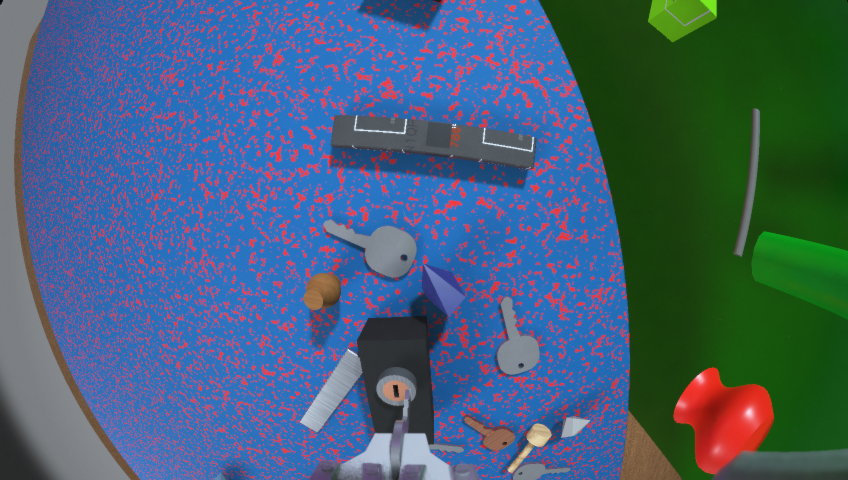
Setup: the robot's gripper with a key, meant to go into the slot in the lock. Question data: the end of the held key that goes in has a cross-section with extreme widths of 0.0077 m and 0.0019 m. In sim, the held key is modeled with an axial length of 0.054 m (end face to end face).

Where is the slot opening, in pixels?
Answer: (396, 391)

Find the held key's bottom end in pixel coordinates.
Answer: (408, 391)

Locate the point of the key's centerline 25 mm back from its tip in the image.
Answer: (404, 427)

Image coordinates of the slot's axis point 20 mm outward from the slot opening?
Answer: (391, 416)

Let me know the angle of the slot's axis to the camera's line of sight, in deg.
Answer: 38°

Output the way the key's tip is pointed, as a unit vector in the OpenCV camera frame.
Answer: [0.02, -0.21, 0.98]

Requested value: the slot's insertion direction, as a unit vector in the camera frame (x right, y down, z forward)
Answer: [0.03, -0.17, 0.99]

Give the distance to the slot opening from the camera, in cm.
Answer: 16.1 cm

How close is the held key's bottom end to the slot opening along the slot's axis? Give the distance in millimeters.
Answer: 7 mm

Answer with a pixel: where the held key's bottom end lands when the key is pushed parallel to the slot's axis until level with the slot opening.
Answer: (409, 382)

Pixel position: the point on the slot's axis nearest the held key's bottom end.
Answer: (394, 399)

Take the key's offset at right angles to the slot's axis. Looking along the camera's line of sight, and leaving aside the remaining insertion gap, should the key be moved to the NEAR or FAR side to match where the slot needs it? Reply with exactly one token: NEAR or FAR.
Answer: FAR

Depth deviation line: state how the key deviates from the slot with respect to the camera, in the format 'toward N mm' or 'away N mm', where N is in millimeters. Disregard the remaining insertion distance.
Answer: toward 7 mm

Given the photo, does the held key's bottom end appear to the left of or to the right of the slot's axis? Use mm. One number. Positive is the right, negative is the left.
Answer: 6

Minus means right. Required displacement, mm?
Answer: 6 mm

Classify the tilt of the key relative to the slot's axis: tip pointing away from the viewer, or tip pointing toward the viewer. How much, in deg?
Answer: toward, 3°

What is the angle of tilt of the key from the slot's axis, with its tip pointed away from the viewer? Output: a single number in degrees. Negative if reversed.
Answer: -3

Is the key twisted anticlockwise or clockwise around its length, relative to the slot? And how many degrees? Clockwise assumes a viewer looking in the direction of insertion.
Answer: 0°

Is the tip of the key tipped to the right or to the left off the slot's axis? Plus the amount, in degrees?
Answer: left, 1°
